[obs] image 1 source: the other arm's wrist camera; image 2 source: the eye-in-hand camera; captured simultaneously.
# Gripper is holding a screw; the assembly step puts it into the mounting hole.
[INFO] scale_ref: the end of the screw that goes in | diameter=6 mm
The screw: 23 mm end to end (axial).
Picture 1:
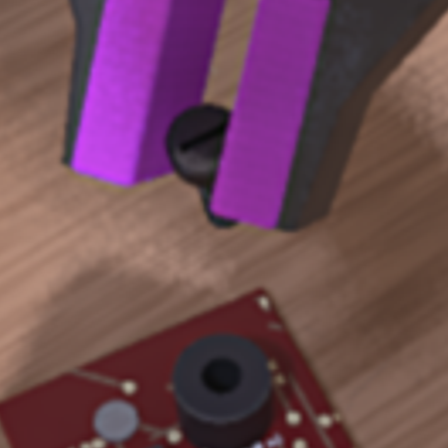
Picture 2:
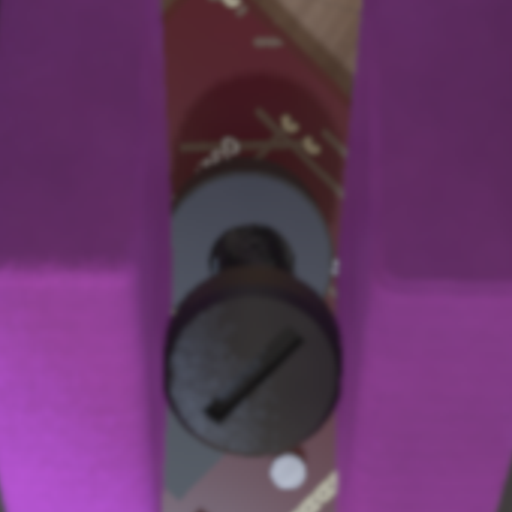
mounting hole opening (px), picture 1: (221, 375)
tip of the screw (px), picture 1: (225, 212)
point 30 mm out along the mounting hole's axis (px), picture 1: (211, 282)
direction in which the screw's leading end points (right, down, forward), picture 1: [0.10, 0.38, 0.92]
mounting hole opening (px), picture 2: (245, 262)
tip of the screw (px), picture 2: (254, 261)
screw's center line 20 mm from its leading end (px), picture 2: (252, 360)
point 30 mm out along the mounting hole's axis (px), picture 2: (249, 322)
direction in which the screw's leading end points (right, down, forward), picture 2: [0.01, -0.48, 0.88]
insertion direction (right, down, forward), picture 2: [-0.01, -0.34, 0.94]
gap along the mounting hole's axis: 40.0 mm
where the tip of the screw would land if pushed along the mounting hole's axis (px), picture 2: (248, 194)
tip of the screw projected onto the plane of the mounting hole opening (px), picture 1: (236, 344)

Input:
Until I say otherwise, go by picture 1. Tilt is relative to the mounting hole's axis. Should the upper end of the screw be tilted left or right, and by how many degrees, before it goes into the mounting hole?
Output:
Right, 5 degrees

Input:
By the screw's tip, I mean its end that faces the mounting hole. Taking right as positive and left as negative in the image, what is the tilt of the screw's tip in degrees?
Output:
5°

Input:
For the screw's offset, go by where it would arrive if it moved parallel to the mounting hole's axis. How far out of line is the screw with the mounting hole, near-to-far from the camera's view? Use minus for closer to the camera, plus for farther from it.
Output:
+5.7 mm

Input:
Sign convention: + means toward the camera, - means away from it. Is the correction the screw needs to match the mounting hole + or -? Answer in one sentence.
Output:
The correction is +.

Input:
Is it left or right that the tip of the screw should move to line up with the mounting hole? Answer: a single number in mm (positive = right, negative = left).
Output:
-3.0

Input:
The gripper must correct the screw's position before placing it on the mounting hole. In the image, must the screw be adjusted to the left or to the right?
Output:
To the left

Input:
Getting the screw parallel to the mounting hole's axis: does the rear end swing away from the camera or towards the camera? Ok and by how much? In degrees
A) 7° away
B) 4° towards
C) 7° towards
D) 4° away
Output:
A

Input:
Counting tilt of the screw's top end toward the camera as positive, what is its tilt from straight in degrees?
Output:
7°

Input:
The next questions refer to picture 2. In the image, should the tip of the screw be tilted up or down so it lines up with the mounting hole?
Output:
down

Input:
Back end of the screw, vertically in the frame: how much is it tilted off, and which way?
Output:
9°, down
